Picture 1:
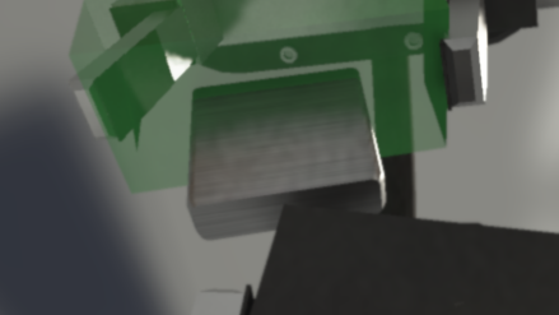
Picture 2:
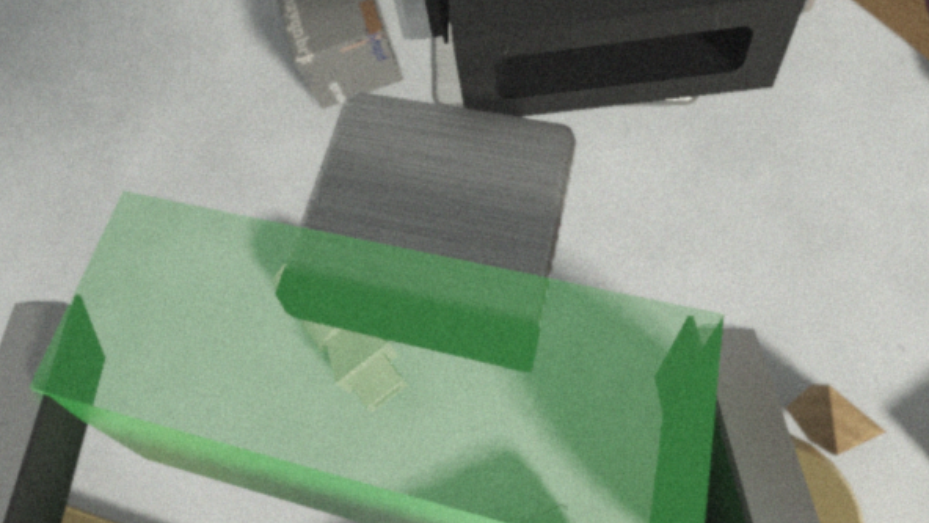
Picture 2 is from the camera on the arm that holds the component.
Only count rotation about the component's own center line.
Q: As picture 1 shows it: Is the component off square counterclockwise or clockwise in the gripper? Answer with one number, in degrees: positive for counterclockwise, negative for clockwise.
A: -8.8
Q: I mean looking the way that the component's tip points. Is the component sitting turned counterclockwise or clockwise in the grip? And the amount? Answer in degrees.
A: Counterclockwise, 8.8°
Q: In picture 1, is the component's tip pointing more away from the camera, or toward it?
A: Toward
